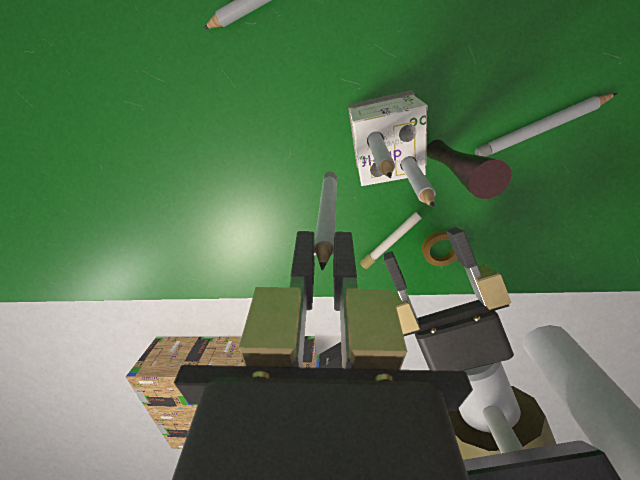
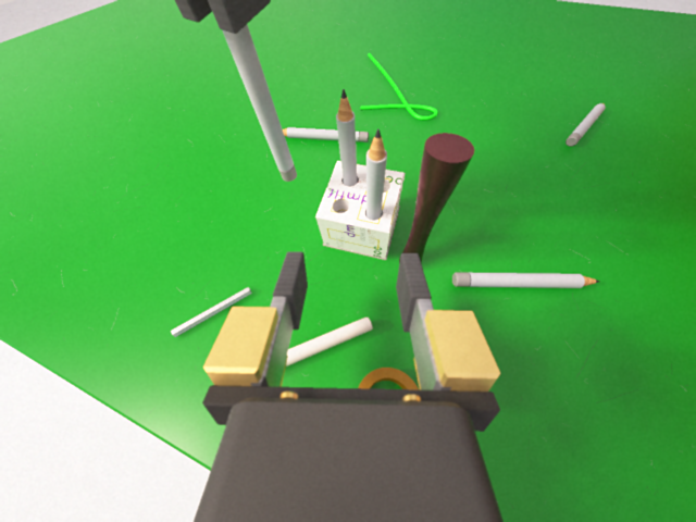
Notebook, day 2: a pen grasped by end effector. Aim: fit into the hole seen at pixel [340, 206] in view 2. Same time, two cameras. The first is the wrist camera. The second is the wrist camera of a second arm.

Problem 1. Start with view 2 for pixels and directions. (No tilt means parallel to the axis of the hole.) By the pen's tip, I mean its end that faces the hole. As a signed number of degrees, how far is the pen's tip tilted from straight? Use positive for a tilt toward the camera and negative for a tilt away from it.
+2°
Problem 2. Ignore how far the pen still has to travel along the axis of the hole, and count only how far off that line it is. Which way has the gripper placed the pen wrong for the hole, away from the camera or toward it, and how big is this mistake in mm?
Away from the camera, 24.8 mm.
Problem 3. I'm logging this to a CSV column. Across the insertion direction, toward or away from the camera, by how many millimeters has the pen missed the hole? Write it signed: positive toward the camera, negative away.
-24.8
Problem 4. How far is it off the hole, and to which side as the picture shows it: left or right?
29.2 mm to the left
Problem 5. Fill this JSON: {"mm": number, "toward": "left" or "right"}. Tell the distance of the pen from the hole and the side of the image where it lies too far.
{"mm": 29.2, "toward": "left"}
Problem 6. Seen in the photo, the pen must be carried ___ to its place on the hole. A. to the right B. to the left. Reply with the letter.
A
